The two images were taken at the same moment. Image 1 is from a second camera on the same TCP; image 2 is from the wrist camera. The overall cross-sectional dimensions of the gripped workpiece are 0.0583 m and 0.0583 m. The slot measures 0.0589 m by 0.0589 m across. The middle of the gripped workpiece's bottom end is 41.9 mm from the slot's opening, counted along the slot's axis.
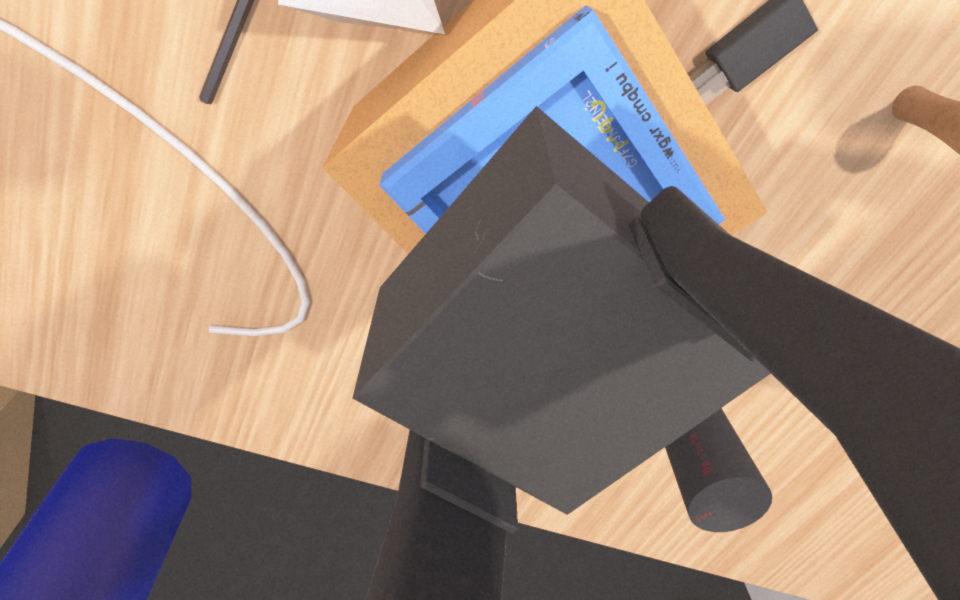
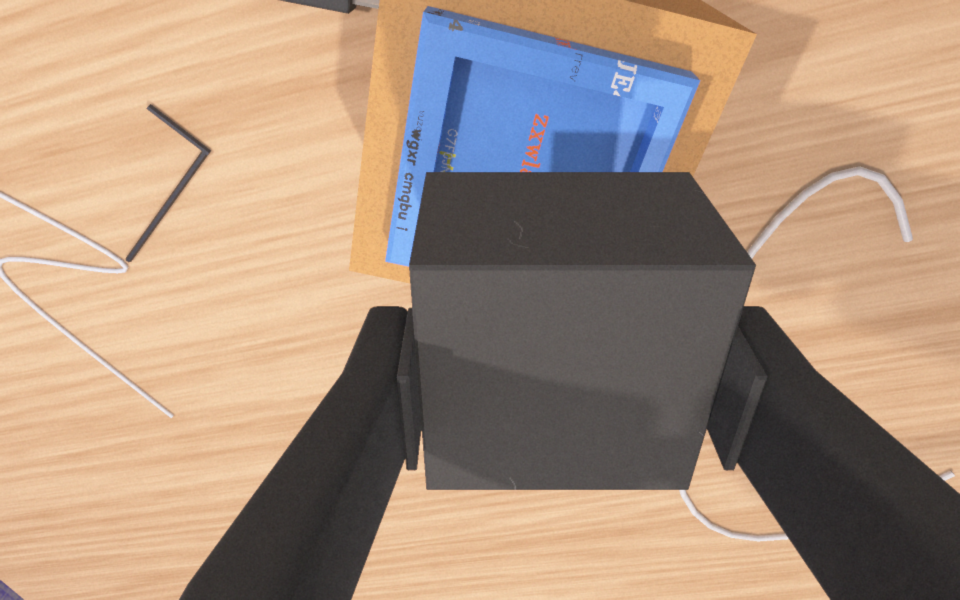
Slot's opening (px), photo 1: (556, 210)
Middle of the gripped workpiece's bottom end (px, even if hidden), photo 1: (544, 271)
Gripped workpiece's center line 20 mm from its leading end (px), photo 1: (552, 319)
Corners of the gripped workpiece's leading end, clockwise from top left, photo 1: (536, 109), (710, 257), (550, 391), (383, 285)
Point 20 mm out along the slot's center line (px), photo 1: (566, 240)
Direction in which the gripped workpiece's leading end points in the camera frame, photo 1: [0.00, -0.57, 0.82]
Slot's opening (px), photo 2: (532, 180)
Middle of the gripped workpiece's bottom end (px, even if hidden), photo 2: (548, 281)
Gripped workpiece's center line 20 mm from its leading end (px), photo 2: (557, 329)
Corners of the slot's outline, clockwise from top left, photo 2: (455, 56), (664, 106), (595, 281), (419, 243)
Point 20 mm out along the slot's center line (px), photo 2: (534, 210)
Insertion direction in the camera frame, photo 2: [0.05, -0.56, 0.83]
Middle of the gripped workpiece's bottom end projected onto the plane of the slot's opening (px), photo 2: (543, 207)
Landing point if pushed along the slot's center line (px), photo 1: (526, 203)
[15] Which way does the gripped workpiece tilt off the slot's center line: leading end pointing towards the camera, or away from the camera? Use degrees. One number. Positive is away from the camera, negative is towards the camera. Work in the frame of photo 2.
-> -1
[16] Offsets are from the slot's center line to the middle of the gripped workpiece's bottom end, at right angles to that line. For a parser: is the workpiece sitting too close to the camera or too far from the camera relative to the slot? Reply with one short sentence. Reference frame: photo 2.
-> It is too far from the camera.
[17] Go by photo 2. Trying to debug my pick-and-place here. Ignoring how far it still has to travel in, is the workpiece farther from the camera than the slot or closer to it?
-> Farther
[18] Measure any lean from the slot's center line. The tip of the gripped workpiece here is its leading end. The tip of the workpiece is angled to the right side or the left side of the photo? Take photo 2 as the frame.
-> It is angled to the left side.
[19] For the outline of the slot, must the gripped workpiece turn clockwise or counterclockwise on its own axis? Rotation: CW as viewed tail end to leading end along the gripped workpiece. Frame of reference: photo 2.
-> Clockwise
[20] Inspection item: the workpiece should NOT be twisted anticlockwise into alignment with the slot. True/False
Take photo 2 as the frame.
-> True
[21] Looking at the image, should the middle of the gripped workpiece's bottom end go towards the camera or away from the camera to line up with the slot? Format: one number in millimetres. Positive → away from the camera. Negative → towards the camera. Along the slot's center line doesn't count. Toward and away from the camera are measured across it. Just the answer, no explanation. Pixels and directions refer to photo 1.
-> 5
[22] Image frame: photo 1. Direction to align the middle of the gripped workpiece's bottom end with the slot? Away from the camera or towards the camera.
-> Away
